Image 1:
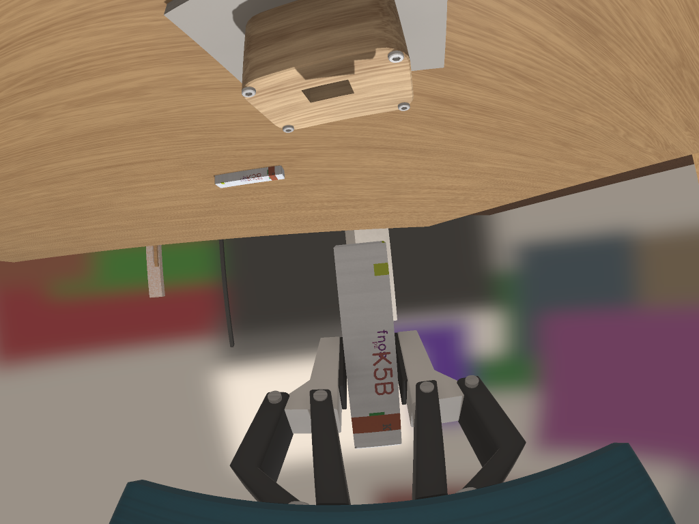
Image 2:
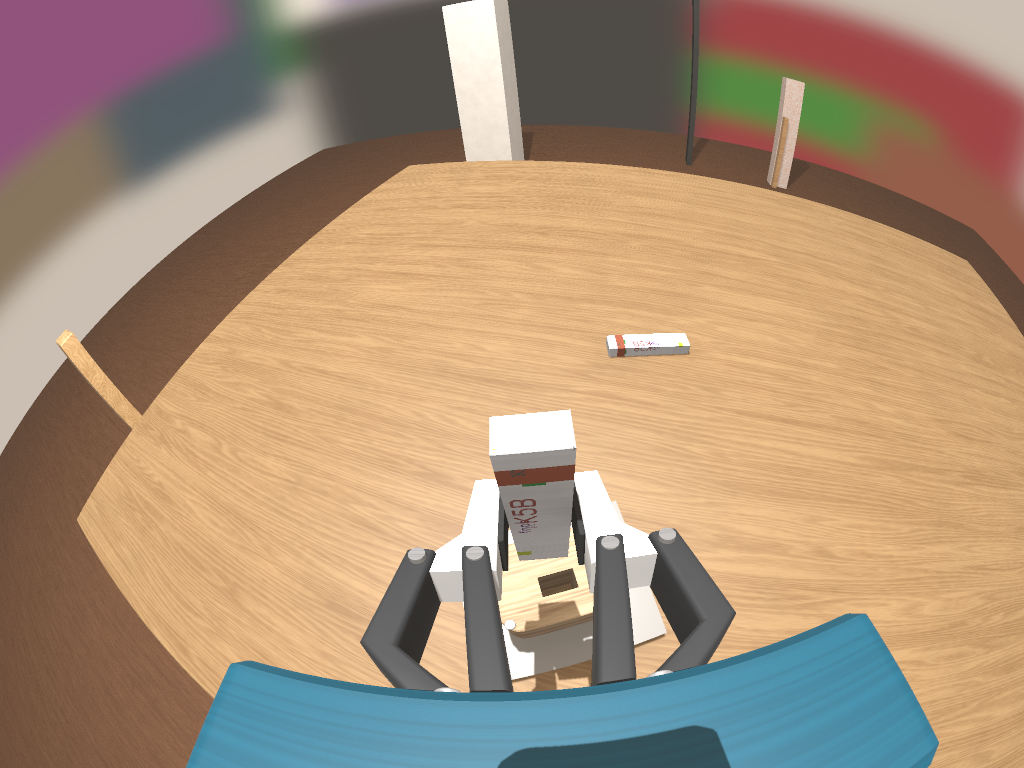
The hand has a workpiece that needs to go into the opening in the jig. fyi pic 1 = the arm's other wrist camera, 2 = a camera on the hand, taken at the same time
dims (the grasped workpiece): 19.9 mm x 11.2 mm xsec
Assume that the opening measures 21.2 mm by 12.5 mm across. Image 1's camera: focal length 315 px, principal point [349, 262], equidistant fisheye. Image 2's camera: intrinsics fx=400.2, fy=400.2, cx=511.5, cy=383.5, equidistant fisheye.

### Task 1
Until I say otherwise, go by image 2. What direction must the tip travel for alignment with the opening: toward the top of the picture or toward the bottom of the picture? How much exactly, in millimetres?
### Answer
0.5 mm up
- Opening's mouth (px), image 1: [328, 91]
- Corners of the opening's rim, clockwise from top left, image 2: [537, 577], [572, 567], [578, 587], [542, 597]
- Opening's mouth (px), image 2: [557, 582]
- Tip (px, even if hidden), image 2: [542, 547]
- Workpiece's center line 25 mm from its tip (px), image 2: [540, 525]
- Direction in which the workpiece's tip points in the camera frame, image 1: [-0.10, -0.99, 0.02]
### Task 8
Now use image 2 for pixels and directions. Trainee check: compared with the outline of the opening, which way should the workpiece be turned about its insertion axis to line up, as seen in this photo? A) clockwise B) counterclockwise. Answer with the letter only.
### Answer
B
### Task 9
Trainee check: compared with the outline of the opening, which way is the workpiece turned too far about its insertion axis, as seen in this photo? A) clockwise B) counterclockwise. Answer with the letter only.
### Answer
A
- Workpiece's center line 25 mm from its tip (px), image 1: [365, 307]
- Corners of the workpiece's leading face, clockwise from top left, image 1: [335, 245], [383, 240], [381, 242], [337, 247]
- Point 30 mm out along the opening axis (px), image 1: [333, 151]
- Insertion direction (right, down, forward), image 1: [-0.10, -0.99, 0.02]
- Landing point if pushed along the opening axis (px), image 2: [546, 584]
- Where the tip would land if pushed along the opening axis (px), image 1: [343, 89]
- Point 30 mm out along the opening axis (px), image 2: [558, 569]
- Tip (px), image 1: [359, 244]
